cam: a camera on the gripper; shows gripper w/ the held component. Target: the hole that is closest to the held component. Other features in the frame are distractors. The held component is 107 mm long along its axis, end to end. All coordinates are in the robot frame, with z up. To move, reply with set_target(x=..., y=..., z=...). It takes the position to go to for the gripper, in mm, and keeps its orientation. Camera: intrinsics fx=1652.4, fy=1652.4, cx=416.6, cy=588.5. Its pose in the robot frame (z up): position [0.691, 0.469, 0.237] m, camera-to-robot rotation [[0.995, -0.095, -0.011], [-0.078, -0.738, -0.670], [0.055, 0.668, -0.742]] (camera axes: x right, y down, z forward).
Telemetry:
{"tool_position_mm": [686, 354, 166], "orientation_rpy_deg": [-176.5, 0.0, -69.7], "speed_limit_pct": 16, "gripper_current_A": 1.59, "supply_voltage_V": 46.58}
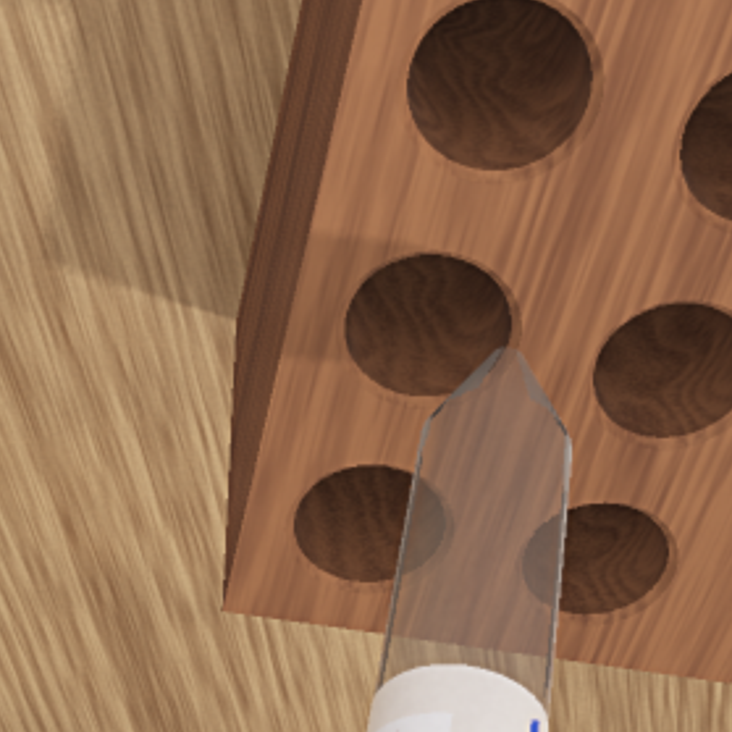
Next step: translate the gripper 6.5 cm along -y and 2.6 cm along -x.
set_target(x=660, y=289, z=166)
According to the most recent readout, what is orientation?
[-176.5, 0.0, -69.7]
